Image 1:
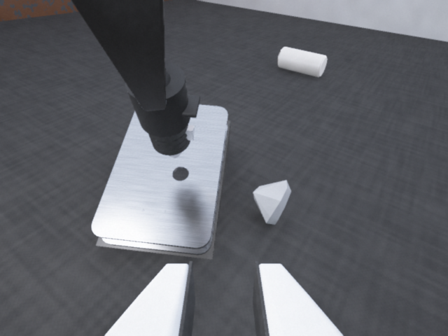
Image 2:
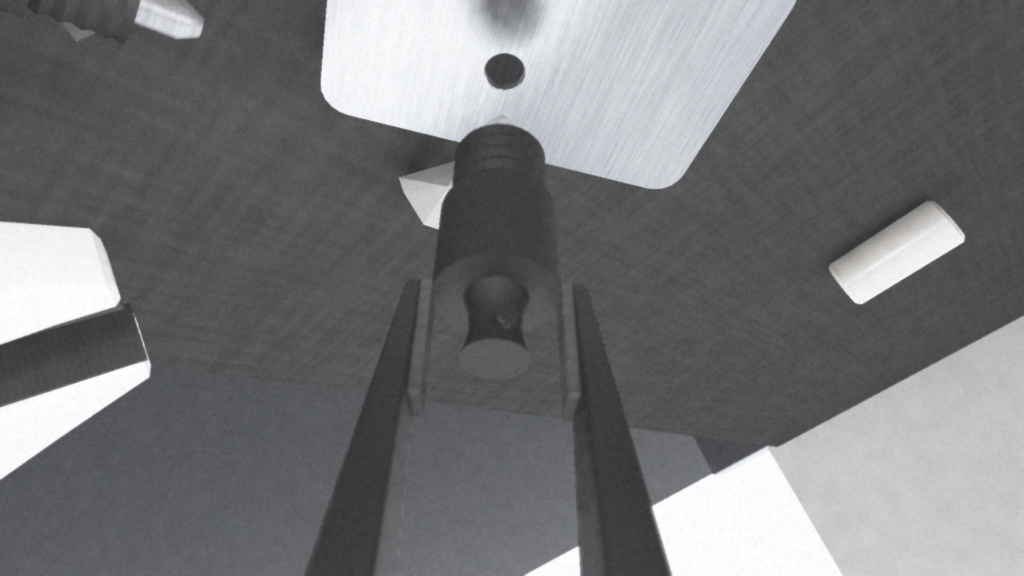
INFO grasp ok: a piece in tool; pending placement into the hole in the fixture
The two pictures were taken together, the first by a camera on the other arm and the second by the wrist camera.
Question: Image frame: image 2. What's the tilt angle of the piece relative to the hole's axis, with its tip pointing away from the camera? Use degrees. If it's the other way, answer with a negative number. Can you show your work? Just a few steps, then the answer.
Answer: If it were straight, the piece would be seen about 35° from end-on
It's seen about 35° from end-on
Its back end leans 35 - 35 = 0°
Final answer: 0
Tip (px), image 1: (175, 154)
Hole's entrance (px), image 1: (180, 173)
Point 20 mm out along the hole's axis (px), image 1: (175, 155)
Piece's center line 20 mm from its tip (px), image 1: (169, 131)
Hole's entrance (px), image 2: (504, 72)
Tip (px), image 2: (501, 124)
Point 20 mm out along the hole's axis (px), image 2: (503, 120)
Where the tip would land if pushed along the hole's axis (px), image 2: (502, 72)
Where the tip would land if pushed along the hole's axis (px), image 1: (180, 174)
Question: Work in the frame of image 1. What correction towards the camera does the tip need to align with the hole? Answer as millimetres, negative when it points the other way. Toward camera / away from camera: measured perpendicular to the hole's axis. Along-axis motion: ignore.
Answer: -0.6
